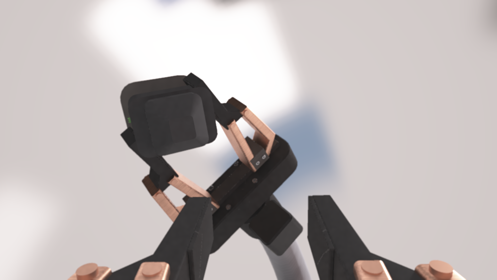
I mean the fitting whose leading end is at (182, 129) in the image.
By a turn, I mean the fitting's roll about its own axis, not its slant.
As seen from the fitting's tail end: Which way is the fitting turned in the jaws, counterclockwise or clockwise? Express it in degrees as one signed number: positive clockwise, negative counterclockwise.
-30.7

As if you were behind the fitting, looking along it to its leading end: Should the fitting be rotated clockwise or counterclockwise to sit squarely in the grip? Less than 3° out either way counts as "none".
Clockwise
